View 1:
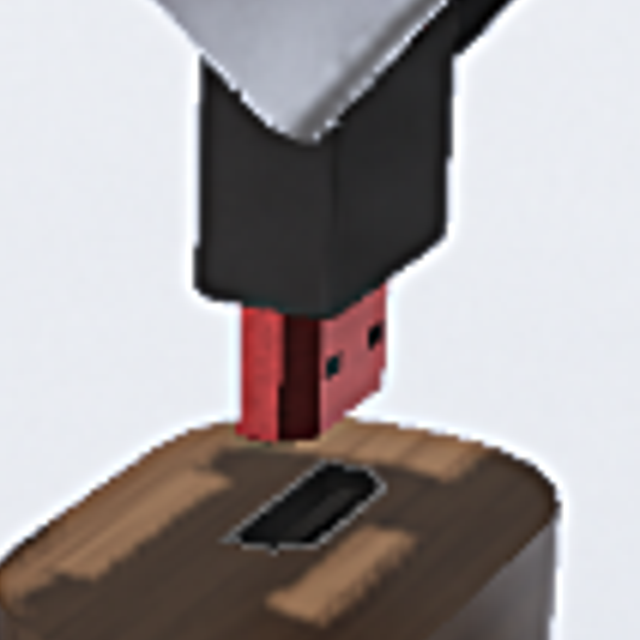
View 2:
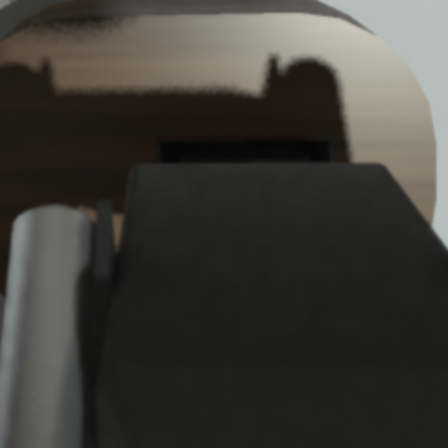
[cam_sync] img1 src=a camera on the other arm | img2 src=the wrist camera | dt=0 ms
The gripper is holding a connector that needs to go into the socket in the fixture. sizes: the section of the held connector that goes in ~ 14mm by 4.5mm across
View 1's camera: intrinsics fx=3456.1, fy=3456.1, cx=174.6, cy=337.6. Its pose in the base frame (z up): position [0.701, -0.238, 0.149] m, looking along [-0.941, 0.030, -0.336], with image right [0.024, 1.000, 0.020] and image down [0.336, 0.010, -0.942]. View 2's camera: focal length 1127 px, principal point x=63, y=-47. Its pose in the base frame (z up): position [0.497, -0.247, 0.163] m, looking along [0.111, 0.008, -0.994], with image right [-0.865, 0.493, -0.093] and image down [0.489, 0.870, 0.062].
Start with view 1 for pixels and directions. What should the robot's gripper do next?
It's lined up and straight, so push it straight in.
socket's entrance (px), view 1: x=314, y=508
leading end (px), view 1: x=318, y=408
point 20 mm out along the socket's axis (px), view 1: x=325, y=200
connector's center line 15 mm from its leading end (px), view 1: x=326, y=174
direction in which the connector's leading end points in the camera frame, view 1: [-0.02, 0.94, 0.34]
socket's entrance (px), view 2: x=244, y=168
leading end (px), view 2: x=249, y=190
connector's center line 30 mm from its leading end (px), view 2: x=287, y=342
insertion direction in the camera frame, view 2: [0.09, -0.06, 0.99]
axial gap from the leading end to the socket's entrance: 6.6 mm
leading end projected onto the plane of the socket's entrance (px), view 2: x=244, y=169
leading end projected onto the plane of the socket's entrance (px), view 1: x=315, y=508
